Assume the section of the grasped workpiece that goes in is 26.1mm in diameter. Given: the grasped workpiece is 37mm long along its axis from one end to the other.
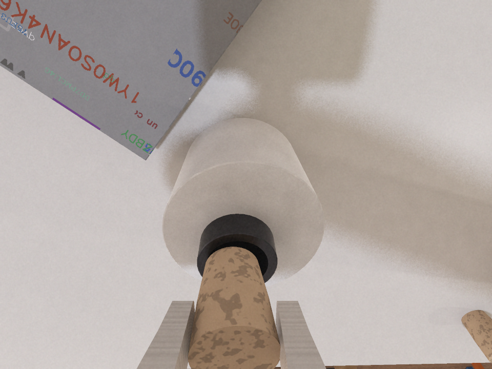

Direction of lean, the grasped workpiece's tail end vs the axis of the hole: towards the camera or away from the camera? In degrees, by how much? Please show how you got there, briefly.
Leading end at (232, 268)
30 mm back along its center line: (234, 335)
If it were straight, that would be at (231, 339)
The difference has a component of 3.4 px towards the camera
At about 1.86 px/mm, that's 3.4 / 1.86 = 1.8 mm
Its tail end leans asin(1.8 / 30) = 3° that way, so its leading end points away from the camera
=> towards, 3 degrees
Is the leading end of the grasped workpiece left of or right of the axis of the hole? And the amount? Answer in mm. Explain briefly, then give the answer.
Leading end at (232, 268), hole at (237, 264)
Gap along the axis ≈ 3.5 mm
Pushed straight in, it lands at (232, 262)
Its miss has a component of 5.4 px left
Scale that way ≈ 2.32 px/mm
Offset = 5.4 / 2.32 = 2.3 mm
=> left, 2.3 mm
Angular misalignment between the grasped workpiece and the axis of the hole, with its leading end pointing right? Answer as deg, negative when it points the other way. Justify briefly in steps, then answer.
Leading end at (232, 268)
30 mm back along its center line: (234, 335)
If it were straight, that would be at (231, 339)
The difference has a component of 3.3 px right
At about 3.12 px/mm, that's 3.3 / 3.12 = 1.1 mm
Its tail end leans asin(1.1 / 30) = 2° that way, so its leading end points left
=> -2
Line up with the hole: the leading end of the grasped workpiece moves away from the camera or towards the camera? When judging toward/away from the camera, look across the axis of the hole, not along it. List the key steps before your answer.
Leading end at (232, 268), hole at (237, 264)
Gap along the axis ≈ 3.5 mm
Pushed straight in, it lands at (232, 262)
Its miss has a component of 2.8 px towards the camera
Scale that way ≈ 1.69 px/mm
Offset = 2.8 / 1.69 = 1.7 mm
=> away
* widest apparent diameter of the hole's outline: 62 px
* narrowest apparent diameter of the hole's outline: 45 px
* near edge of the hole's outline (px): (237, 241)
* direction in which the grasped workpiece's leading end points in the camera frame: [-0.07, -0.43, 0.90]
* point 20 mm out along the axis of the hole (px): (237, 305)
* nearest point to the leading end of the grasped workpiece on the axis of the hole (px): (237, 271)
